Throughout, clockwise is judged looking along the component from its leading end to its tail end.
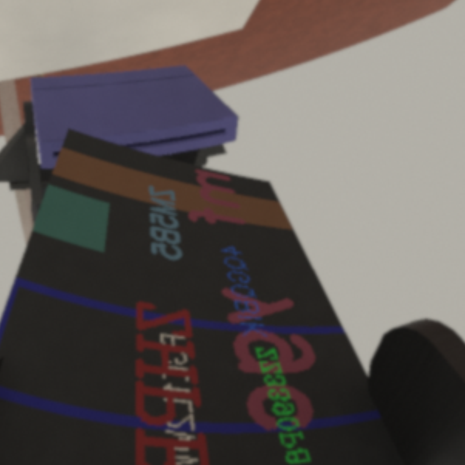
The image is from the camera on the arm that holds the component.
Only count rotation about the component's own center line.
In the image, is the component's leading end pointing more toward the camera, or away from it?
away

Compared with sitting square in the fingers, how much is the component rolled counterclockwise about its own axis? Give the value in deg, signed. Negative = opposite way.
+19
